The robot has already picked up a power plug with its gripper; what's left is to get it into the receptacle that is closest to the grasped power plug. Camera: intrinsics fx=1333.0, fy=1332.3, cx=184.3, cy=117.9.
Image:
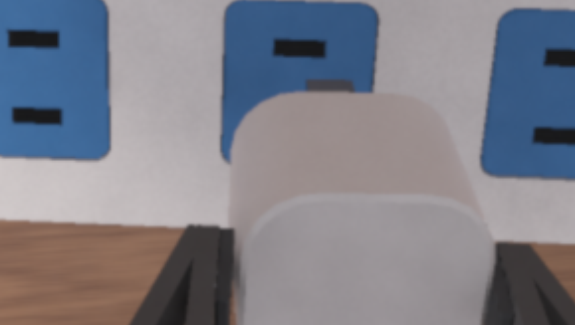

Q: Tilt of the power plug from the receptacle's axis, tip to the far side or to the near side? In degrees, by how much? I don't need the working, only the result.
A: Near side, 1°

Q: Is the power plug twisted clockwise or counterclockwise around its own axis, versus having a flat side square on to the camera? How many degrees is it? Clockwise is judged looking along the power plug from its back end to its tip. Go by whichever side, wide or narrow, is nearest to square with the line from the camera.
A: Clockwise, 16°

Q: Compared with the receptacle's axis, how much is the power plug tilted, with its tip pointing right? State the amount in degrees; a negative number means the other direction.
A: -4

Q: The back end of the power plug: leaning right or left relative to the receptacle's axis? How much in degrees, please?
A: Right, 4°

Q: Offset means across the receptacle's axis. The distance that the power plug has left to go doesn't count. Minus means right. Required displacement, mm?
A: 3.7 mm

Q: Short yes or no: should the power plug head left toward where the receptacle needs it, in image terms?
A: Yes

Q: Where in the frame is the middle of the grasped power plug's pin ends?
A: [324, 124]

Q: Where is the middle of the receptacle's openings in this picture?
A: [297, 87]

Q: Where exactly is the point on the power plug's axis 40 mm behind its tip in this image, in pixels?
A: [362, 290]

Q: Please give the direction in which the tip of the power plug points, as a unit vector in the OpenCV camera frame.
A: [-0.01, -0.46, 0.89]

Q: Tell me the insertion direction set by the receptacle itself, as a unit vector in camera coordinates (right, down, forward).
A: [0.07, -0.46, 0.89]

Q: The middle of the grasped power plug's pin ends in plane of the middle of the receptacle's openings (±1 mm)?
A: No

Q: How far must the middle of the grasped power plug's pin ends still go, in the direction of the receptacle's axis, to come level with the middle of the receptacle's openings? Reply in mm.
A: 12.0 mm

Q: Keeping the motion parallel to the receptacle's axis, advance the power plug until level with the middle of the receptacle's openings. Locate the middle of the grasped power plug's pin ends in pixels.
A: [322, 86]
